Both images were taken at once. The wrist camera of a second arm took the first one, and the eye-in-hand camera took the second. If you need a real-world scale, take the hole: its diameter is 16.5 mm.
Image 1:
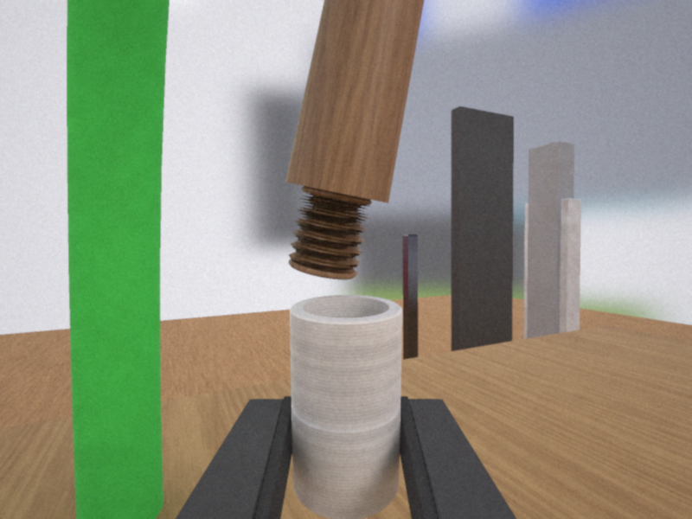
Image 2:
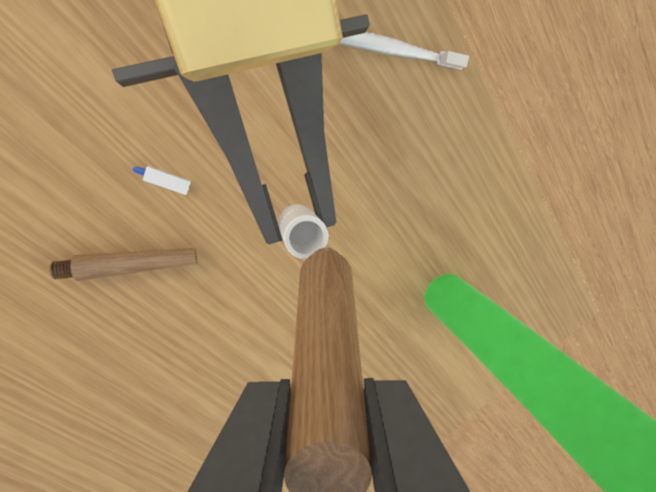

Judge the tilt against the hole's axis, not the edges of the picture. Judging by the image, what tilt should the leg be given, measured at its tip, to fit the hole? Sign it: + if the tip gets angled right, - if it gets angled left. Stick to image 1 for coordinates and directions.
11°

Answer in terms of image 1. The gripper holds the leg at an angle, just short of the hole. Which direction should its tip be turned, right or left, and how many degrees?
Right, 11 degrees

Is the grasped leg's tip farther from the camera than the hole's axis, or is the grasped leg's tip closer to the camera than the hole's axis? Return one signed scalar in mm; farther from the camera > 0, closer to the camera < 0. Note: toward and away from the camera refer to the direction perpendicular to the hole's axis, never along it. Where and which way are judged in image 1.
13.2

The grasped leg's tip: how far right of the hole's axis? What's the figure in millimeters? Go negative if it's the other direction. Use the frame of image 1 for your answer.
-4.9

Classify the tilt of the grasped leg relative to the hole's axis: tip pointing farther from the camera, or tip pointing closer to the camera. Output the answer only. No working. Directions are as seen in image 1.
farther

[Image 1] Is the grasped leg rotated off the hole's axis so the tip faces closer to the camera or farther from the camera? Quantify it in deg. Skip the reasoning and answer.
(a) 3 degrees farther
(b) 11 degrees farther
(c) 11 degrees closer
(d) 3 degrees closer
a
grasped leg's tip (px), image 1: [322, 270]
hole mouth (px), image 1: [345, 306]
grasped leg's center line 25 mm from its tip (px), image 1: [344, 157]
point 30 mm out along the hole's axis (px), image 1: [346, 143]
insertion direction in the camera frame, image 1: [0.00, 0.99, 0.12]
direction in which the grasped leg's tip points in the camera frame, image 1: [-0.20, 0.97, 0.16]
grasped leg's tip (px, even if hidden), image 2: [325, 262]
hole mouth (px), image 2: [306, 237]
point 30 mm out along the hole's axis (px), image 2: [318, 256]
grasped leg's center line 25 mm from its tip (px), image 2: [326, 282]
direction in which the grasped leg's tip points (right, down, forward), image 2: [-0.01, -0.27, 0.96]
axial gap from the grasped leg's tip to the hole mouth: 5.0 mm
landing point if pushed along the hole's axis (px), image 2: [323, 259]
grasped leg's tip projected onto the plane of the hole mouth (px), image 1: [322, 292]
